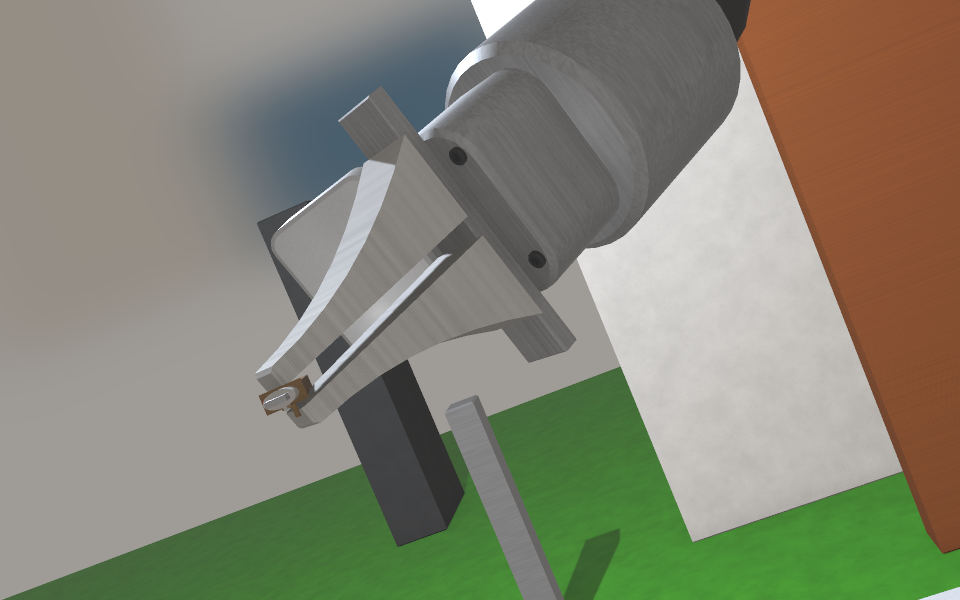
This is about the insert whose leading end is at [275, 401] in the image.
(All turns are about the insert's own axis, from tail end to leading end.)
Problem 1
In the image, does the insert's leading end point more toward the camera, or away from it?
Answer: toward

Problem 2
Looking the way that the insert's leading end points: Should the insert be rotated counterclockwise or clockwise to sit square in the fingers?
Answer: clockwise

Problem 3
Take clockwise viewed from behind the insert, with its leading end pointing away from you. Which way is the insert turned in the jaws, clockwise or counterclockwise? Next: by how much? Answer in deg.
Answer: counterclockwise, 16°
